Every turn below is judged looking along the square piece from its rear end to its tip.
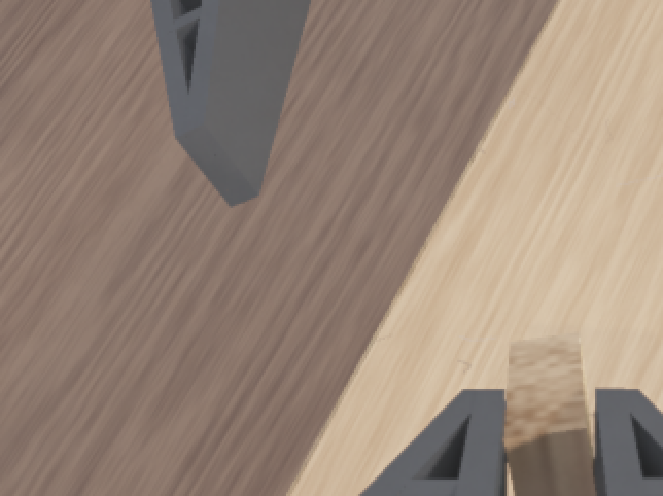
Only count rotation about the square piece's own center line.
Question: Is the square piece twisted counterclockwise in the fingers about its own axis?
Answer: yes
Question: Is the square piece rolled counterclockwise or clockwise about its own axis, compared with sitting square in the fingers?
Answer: counterclockwise
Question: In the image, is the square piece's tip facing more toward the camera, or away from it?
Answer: away
